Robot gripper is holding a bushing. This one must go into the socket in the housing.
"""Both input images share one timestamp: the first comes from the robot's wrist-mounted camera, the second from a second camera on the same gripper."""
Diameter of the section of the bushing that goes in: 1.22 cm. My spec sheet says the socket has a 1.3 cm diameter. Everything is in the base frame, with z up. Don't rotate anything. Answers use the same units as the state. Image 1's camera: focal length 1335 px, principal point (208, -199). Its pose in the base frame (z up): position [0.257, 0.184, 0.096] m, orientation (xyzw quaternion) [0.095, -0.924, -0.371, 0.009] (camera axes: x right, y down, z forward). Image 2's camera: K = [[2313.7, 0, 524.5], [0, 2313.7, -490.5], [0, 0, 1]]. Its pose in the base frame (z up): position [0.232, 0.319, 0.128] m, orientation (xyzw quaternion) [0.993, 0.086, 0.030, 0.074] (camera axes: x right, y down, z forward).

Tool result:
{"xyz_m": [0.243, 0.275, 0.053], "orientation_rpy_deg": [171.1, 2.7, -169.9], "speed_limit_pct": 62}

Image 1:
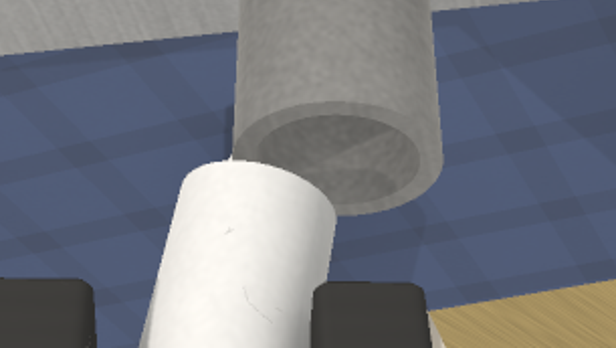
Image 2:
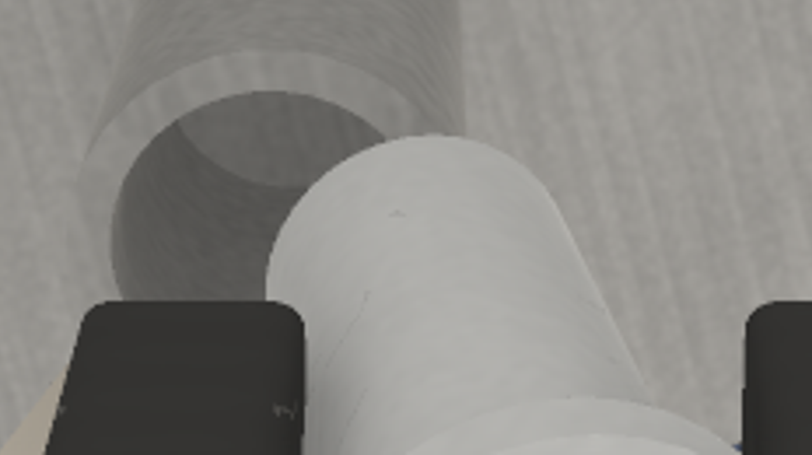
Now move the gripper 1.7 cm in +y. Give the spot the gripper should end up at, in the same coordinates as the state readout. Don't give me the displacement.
[0.243, 0.292, 0.053]

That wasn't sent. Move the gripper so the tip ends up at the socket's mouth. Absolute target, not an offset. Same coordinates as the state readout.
[0.237, 0.274, 0.049]
